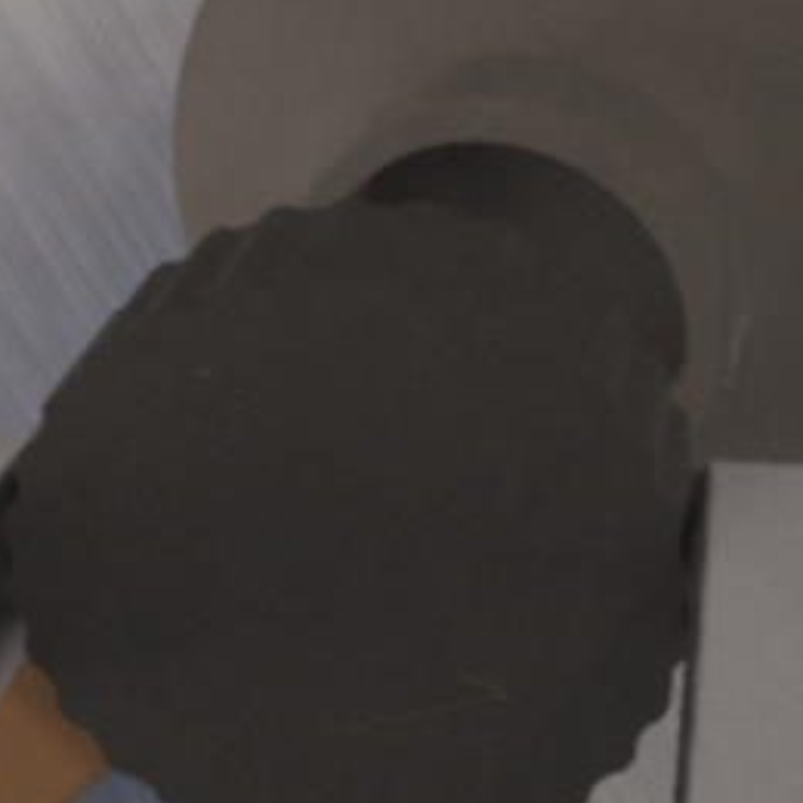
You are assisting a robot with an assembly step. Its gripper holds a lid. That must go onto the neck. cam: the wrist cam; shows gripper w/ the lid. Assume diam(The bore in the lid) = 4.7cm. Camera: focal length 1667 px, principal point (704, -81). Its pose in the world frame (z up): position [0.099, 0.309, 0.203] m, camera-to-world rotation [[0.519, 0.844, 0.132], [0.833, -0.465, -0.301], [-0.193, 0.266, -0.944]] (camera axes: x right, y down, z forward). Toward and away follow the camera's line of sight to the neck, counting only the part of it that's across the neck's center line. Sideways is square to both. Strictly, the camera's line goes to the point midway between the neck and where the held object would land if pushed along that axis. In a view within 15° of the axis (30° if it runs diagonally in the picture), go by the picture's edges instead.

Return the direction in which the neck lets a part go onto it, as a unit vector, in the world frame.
[0.00, 0.00, -1.00]
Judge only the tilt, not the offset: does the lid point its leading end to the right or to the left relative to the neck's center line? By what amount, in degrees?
7.5° left
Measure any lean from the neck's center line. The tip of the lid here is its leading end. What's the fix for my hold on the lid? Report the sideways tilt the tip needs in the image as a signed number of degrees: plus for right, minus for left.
7.5°
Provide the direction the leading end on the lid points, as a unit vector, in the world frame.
[-0.08, -0.13, -0.99]
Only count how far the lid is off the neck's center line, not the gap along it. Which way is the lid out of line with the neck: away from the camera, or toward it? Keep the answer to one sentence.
It is out of line toward the camera.
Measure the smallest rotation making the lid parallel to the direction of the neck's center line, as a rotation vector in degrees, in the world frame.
[7, -5, 0]
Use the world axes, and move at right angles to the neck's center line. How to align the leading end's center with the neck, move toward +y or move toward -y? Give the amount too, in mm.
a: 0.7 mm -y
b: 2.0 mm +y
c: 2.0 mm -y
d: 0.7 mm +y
a
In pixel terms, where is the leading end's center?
(383, 489)
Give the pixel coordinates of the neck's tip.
(496, 321)
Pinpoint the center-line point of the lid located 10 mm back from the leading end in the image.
(352, 569)
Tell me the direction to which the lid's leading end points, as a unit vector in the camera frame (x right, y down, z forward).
[0.04, -0.27, 0.96]
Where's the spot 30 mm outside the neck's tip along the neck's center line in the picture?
(381, 505)
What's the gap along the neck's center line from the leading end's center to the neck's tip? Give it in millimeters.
29.5 mm
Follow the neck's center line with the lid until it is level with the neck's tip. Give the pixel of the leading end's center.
(497, 310)
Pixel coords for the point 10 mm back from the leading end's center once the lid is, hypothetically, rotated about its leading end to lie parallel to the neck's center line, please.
(333, 567)
